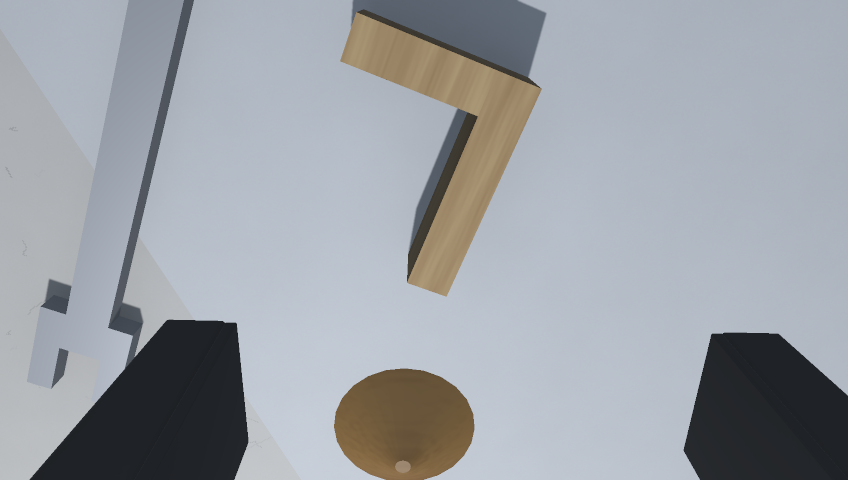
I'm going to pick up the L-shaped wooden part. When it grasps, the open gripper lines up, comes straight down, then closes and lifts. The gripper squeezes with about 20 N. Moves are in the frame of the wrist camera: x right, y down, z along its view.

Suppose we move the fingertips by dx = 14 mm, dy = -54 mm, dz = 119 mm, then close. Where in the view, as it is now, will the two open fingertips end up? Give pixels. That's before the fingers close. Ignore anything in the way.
(380, 155) and (588, 161)

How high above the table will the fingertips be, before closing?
34 mm

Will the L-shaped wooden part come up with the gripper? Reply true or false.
false

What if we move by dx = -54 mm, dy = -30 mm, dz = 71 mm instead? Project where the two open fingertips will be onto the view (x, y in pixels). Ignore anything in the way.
(125, 216) and (392, 222)

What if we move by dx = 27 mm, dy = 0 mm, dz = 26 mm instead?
(411, 354) and (771, 362)

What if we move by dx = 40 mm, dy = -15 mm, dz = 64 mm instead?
(461, 272) and (737, 278)

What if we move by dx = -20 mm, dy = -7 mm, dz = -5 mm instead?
(106, 349) and (582, 359)

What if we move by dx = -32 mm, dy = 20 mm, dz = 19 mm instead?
(109, 464) and (493, 472)

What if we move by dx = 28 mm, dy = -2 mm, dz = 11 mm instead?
(416, 361) and (823, 370)

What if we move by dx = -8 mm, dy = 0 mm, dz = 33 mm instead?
(252, 348) and (594, 356)
